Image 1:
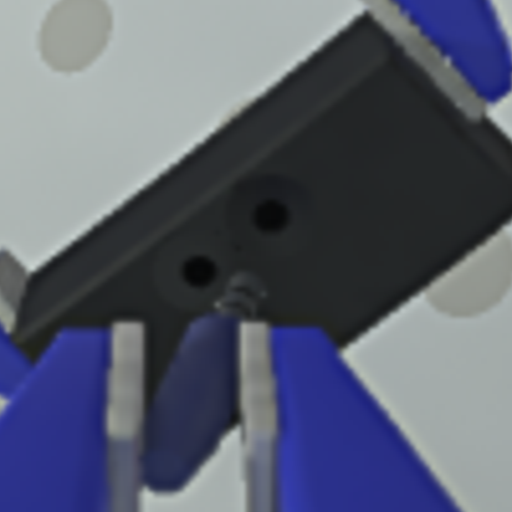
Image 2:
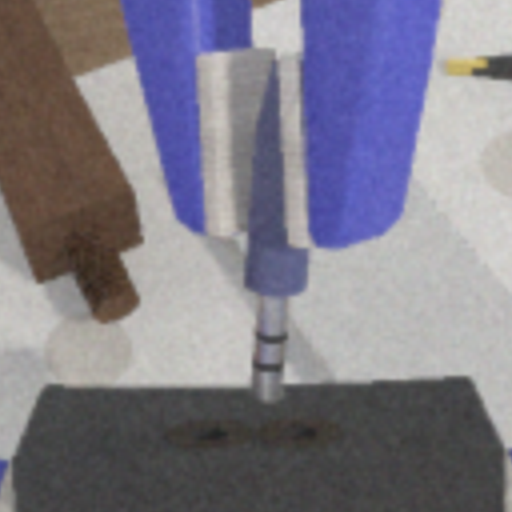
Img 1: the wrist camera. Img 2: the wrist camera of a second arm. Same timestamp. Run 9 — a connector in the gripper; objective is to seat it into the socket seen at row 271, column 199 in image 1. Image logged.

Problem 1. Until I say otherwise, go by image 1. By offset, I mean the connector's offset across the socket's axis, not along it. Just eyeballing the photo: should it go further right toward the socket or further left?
It should go further left.
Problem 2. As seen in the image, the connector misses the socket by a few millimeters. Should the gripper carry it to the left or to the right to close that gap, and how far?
To the left, 5 mm
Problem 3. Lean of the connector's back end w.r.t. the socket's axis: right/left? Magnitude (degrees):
9° left
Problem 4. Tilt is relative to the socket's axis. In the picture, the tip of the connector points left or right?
right
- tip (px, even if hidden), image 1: (247, 285)
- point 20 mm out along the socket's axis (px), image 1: (189, 365)
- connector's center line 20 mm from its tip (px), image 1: (208, 373)
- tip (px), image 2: (265, 398)
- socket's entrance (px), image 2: (300, 432)
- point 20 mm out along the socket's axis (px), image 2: (297, 258)
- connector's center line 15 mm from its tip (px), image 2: (275, 276)
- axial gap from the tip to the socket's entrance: 3 mm
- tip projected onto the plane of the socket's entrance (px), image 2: (265, 423)
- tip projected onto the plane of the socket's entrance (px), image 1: (248, 273)
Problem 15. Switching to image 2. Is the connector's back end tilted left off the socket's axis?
no
